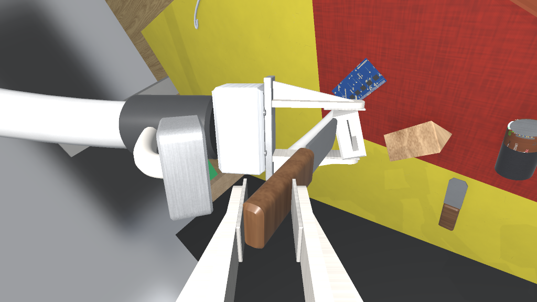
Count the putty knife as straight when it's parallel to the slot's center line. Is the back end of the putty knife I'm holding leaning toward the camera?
No.
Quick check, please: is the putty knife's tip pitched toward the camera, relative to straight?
Yes
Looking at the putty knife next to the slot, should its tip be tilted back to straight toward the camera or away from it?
Its tip should be tilted back away from the camera.
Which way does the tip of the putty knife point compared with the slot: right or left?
Right
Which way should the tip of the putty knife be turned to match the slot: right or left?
Left
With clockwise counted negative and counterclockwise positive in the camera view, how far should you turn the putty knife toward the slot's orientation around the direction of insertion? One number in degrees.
+19°
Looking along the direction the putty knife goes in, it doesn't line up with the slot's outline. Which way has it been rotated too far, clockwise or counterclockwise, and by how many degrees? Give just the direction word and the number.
clockwise 19
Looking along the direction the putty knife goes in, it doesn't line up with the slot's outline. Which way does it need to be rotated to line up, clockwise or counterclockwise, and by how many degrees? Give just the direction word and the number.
counterclockwise 19
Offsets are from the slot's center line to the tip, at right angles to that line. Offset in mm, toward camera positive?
6.5 mm
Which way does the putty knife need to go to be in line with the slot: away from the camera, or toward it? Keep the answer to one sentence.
It needs to go away from the camera.
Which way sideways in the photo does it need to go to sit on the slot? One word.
right
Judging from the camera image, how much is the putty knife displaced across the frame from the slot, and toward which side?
12.2 mm toward the left
